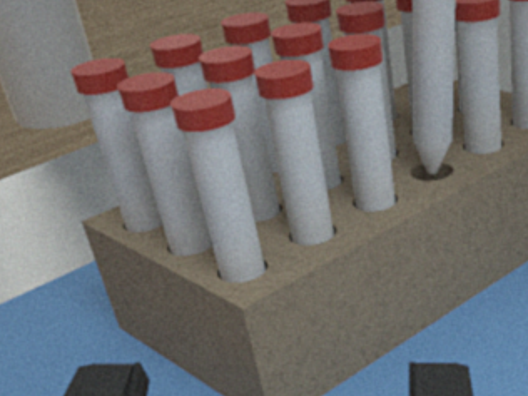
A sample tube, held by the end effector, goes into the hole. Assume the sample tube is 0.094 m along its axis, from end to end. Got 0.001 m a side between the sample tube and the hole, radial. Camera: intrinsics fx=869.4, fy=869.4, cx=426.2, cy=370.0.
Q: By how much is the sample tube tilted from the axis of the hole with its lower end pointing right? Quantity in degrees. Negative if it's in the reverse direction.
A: -5

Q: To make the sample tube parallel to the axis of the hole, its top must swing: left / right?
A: left

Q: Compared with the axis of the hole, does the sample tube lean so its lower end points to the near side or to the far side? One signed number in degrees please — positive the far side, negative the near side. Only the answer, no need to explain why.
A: 1
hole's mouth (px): (431, 171)
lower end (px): (432, 171)
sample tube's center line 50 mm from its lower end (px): (433, 25)
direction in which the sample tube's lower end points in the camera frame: [0.00, 0.79, 0.61]
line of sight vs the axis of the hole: 66 degrees
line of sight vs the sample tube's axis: 65 degrees

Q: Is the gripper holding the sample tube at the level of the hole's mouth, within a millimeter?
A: yes
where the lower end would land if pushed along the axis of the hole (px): (432, 172)
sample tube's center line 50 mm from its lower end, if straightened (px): (419, 25)
